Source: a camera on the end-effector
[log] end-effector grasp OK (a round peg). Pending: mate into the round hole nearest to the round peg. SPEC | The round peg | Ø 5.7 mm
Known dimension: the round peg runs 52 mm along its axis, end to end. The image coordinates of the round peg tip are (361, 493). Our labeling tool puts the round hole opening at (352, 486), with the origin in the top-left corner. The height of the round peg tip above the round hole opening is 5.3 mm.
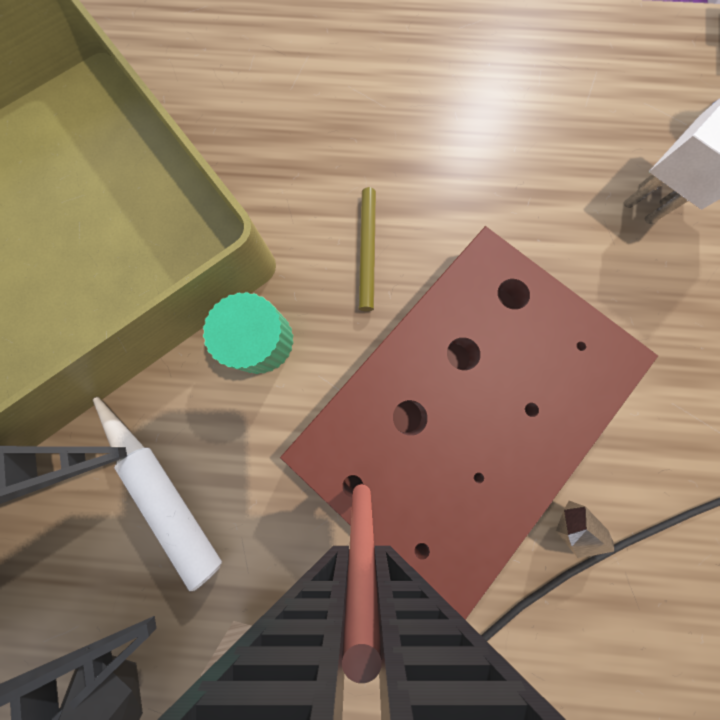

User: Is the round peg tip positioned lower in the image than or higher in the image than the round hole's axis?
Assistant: Lower

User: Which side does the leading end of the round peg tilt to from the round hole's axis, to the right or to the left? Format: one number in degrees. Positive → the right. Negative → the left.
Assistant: -0.5

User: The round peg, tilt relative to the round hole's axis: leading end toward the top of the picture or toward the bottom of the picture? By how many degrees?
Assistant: Up, 9.5°

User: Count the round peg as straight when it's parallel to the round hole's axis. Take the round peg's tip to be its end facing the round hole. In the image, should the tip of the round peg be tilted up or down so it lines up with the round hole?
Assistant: down

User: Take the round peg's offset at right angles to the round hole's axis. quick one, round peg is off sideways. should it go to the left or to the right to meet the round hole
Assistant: to the left

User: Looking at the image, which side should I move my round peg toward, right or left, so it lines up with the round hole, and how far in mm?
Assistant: Left, 3 mm
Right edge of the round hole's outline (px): (363, 486)
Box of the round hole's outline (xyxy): [342, 475, 363, 497]
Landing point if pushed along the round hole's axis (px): (361, 488)
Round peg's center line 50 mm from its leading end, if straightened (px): (358, 591)
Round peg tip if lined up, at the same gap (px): (352, 490)
